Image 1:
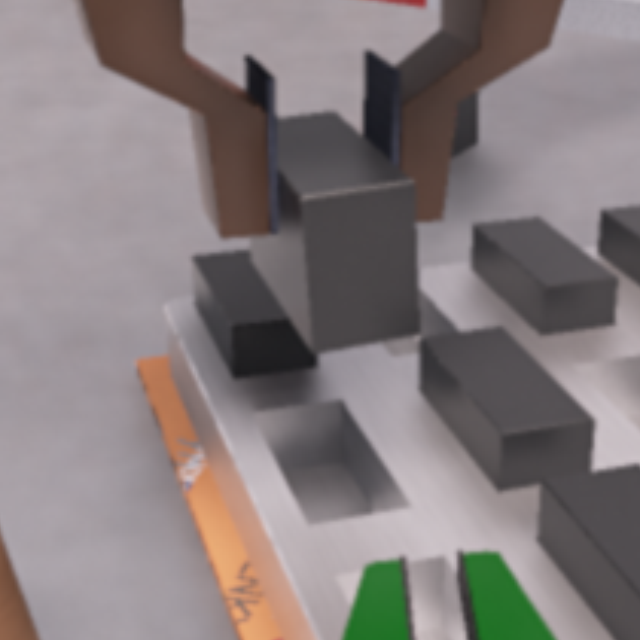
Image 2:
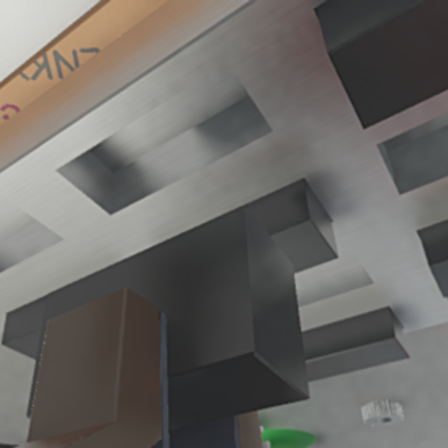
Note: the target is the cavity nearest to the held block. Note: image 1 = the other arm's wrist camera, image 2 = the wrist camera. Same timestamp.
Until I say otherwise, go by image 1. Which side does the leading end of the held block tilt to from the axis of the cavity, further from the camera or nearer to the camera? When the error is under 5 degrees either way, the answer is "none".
none

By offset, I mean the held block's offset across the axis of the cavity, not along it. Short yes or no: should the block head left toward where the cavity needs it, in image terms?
Yes

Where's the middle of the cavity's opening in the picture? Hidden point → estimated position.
[326, 457]

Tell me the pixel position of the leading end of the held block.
[330, 296]

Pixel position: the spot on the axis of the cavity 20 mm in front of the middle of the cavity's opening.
[323, 373]

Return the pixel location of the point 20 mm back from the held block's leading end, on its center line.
[323, 201]

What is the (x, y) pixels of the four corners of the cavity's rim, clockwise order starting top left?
[250, 412], [341, 399], [412, 507], [308, 525]

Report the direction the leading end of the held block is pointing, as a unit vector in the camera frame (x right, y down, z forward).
[0.04, 0.86, 0.52]

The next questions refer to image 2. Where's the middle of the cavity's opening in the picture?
[159, 151]

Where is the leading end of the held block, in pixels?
[163, 278]

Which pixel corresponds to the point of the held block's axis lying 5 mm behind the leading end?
[163, 297]

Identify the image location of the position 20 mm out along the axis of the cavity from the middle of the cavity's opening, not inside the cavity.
[159, 213]

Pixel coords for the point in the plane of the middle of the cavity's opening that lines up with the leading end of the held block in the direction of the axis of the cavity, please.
[163, 156]

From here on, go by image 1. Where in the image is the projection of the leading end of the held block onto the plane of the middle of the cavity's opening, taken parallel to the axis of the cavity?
[335, 456]

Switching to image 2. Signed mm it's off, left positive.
-1.0 mm

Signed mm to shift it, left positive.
1.0 mm

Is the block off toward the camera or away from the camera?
away from the camera

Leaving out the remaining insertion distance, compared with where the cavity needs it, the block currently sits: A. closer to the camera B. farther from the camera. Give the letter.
B
